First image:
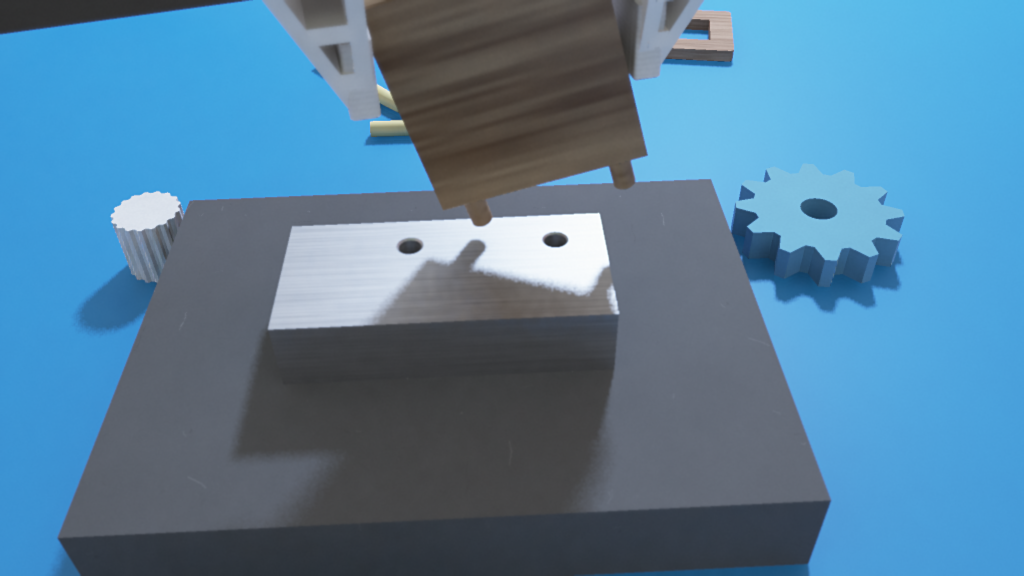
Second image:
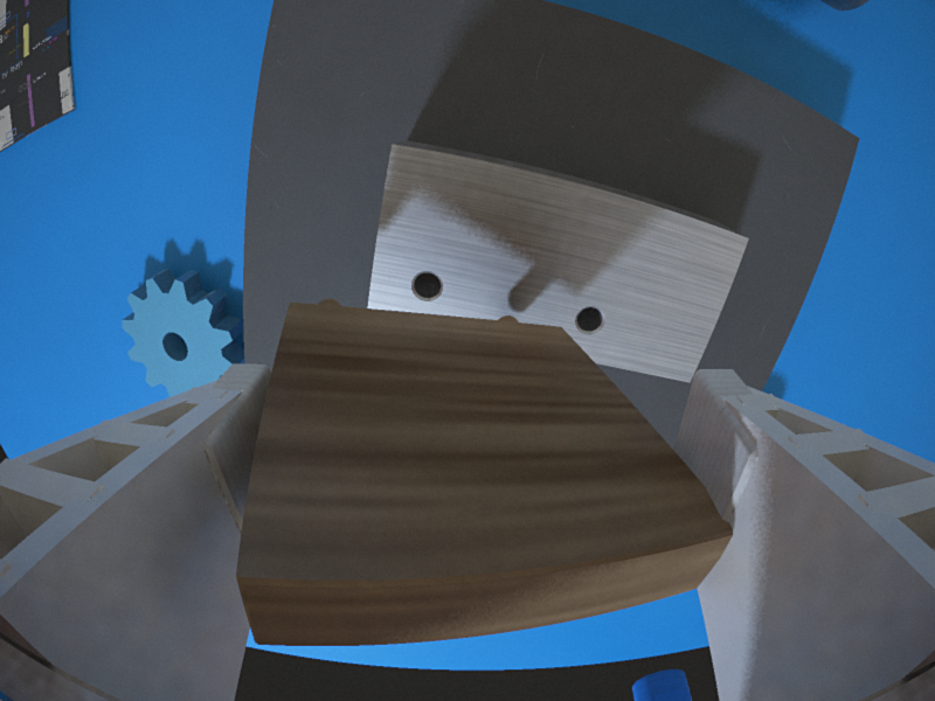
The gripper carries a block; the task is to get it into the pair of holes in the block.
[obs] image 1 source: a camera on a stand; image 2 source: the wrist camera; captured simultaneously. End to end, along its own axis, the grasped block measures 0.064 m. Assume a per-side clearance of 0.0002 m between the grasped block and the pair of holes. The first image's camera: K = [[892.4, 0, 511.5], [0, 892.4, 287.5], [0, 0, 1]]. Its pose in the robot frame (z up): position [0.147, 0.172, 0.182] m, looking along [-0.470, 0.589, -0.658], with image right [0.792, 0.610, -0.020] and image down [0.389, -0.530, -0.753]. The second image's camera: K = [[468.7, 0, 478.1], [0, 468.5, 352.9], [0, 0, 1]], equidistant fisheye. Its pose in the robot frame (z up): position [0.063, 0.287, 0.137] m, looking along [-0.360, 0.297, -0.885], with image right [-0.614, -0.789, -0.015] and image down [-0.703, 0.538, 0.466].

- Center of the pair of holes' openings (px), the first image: [482, 242]
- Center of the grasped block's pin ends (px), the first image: [553, 202]
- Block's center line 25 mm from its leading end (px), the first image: [525, 121]
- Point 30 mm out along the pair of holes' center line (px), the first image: [477, 140]
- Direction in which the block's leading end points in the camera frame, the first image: [0.29, 0.69, 0.66]
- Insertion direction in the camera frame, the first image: [0.02, 0.75, 0.66]
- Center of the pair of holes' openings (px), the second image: [510, 303]
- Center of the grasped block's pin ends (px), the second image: [420, 318]
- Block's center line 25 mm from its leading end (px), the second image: [444, 384]
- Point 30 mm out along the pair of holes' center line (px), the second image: [519, 373]
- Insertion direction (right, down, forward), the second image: [0.02, -0.47, 0.88]
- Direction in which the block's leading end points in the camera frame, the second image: [-0.26, -0.47, 0.84]
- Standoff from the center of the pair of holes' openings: 8.7 mm
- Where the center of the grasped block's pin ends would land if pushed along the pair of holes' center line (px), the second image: [425, 302]
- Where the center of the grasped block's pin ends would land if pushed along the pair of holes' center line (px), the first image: [552, 230]

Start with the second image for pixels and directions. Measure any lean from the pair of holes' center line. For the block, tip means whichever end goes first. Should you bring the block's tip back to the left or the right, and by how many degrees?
The right, 16°

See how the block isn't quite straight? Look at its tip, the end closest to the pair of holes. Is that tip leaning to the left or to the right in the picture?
Left

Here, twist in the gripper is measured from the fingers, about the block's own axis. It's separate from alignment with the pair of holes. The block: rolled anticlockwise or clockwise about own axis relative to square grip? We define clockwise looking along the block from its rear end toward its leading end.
Clockwise

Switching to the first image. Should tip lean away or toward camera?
toward
